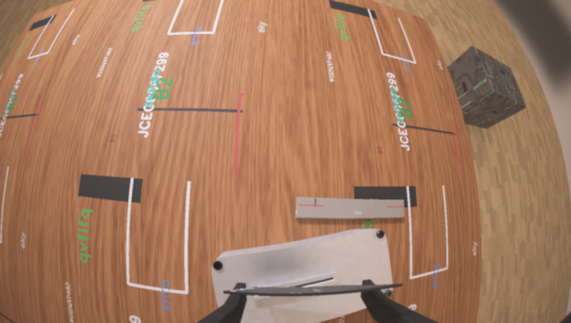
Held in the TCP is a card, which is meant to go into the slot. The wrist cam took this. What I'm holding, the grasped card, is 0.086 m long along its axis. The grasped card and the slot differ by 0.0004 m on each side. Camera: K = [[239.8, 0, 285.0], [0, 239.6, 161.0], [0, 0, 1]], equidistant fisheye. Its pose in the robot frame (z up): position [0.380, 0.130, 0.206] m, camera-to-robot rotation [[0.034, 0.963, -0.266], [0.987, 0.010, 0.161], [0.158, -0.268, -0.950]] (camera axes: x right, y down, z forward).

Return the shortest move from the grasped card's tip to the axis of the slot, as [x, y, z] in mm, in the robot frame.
[2.2, -0.5, 0.0]
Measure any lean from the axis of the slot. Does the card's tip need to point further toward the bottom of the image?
No
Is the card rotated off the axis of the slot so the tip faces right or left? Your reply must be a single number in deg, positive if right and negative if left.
9
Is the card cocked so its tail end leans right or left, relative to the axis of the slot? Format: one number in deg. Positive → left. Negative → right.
9
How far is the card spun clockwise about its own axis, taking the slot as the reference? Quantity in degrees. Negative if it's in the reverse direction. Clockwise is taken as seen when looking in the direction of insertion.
10
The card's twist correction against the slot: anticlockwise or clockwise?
The twist correction is anticlockwise.
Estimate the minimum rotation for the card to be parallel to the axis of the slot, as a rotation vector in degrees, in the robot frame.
[-8, 13, 0]
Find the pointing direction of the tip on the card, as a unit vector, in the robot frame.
[0.23, 0.15, -0.96]
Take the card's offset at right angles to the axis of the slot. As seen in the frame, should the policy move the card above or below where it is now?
Below
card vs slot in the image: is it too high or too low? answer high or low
high
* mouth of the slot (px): (295, 287)
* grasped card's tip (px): (299, 287)
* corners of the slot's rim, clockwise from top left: (256, 292), (332, 277), (333, 279), (256, 295)
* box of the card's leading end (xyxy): [259, 285, 339, 288]
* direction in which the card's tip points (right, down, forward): [0.00, 0.48, 0.88]
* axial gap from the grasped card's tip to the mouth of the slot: 10.5 mm
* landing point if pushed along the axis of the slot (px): (296, 284)
